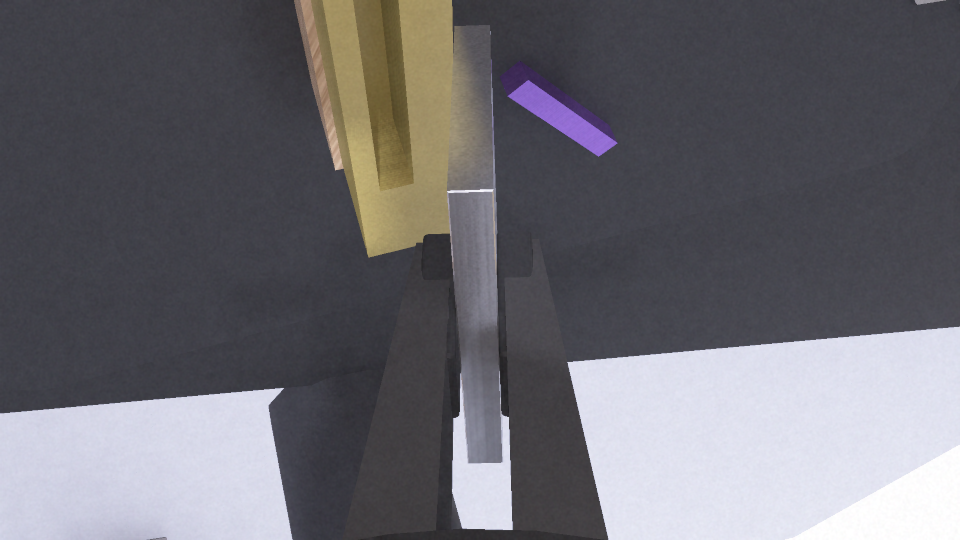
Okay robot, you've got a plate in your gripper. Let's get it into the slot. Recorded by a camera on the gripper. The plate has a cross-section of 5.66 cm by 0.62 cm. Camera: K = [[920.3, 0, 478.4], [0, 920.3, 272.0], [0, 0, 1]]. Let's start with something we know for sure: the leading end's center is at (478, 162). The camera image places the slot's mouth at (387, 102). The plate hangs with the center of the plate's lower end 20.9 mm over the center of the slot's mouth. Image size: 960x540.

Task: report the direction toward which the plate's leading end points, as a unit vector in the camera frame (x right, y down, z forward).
[0.00, -0.64, 0.77]
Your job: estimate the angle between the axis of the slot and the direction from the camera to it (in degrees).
49.3 deg
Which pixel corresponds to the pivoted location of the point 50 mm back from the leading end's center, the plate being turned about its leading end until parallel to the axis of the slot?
(564, 392)
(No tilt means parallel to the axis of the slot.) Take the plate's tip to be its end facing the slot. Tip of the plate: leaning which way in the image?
Right
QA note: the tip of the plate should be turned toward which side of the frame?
Left
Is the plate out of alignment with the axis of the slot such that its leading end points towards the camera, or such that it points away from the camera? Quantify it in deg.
Away, 22.8 deg
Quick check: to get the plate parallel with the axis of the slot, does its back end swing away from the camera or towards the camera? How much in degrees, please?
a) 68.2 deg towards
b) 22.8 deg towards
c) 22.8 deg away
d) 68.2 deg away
c
